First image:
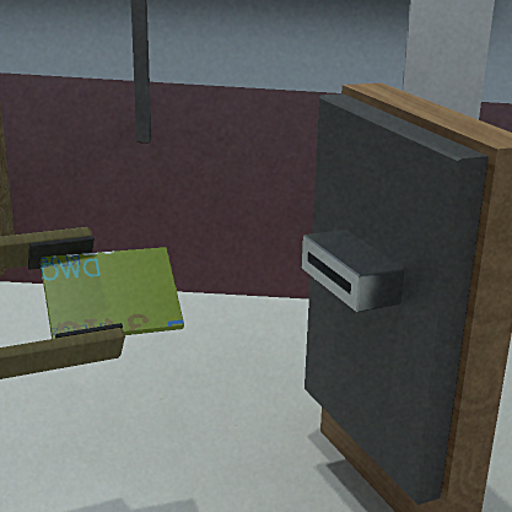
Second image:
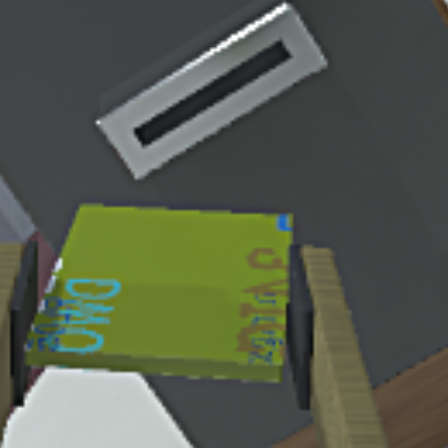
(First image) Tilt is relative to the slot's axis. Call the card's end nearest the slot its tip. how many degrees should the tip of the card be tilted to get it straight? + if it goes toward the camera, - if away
-7°

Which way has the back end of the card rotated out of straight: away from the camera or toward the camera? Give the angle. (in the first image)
Away from the camera, 7°

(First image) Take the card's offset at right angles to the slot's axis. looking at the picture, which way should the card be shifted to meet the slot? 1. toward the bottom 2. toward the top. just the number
1

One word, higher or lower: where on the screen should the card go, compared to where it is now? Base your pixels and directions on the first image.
lower

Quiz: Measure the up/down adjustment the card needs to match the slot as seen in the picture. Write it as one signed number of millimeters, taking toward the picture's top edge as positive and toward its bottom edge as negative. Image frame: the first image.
-2 mm

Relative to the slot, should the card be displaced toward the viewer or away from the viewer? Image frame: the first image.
Toward the viewer

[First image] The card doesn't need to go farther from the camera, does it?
No, it doesn't.

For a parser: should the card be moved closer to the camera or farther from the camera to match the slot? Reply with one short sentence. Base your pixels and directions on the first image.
It should be moved closer to the camera.

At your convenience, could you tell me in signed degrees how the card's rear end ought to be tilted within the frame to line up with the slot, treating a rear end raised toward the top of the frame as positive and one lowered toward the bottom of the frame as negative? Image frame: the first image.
-3°

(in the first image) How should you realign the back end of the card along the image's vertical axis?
Tilt it down
